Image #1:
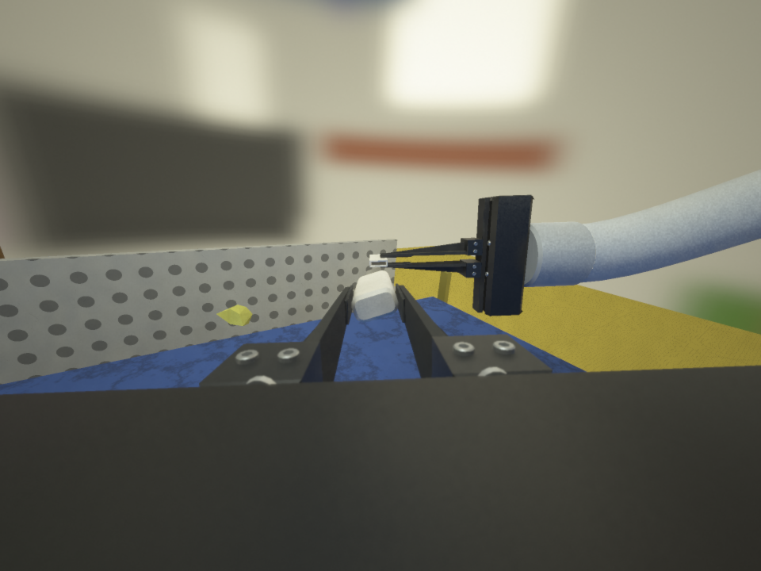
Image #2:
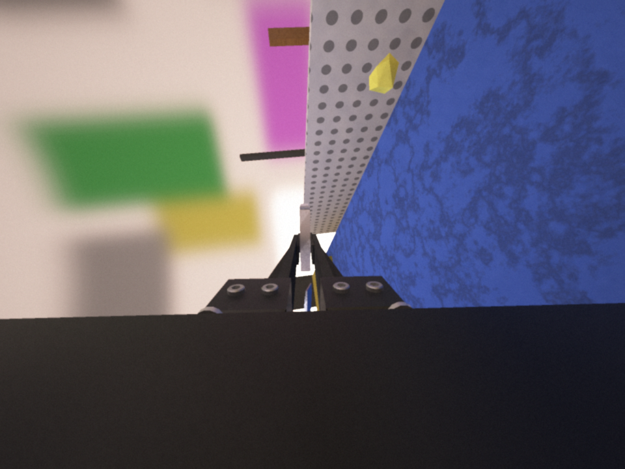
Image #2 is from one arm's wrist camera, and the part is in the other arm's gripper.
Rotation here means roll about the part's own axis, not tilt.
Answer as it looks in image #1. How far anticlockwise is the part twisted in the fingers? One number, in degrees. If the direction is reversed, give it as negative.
16
